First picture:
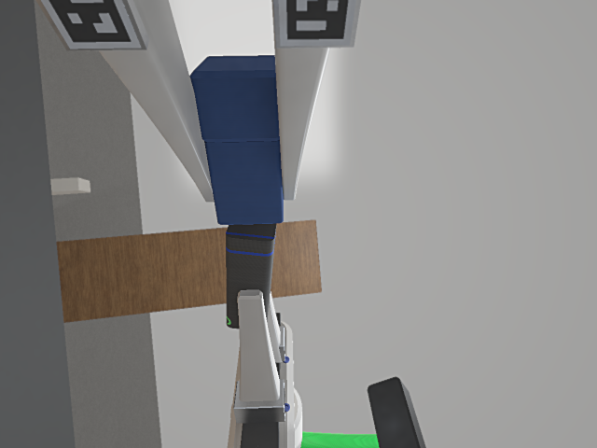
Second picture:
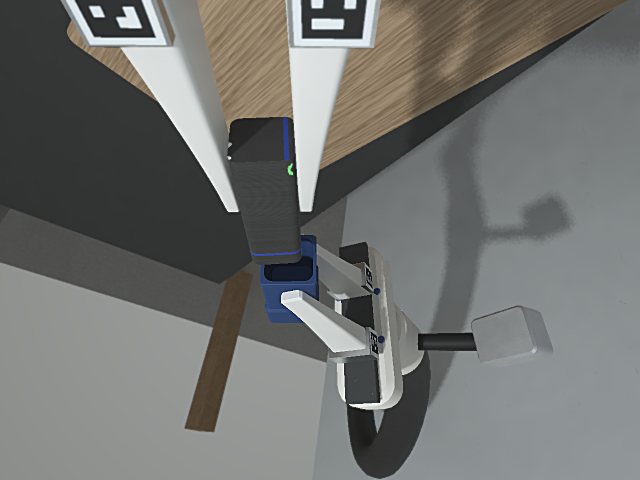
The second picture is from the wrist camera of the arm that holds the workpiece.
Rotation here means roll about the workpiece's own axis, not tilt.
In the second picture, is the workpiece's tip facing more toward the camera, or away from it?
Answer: Away

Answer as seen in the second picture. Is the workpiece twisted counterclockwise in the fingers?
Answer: Yes

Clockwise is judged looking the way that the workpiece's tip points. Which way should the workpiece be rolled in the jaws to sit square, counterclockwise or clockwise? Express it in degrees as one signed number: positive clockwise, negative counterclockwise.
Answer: +3
